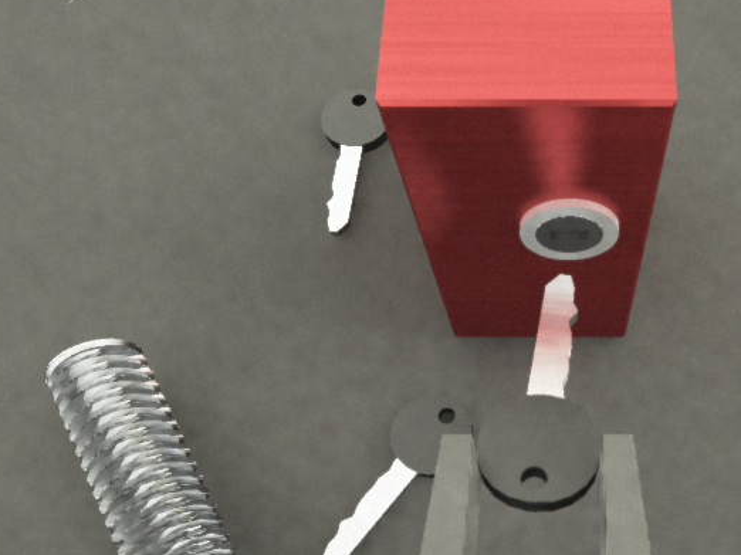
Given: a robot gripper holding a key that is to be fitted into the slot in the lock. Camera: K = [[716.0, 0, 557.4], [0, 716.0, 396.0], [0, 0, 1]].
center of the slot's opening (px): (569, 234)
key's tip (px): (565, 279)
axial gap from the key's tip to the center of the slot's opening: 7.5 mm
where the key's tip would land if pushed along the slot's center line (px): (565, 243)
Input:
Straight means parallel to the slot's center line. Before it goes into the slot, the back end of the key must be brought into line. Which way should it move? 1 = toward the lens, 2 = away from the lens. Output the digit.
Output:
2
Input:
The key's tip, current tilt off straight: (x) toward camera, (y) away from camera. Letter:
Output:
y
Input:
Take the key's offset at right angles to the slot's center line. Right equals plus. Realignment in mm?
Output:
0.8 mm
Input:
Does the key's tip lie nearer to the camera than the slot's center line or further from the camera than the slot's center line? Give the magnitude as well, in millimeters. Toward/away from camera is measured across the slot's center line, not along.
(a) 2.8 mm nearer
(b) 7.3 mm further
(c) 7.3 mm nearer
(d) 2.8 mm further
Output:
d
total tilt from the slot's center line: 16°
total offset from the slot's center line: 2.9 mm
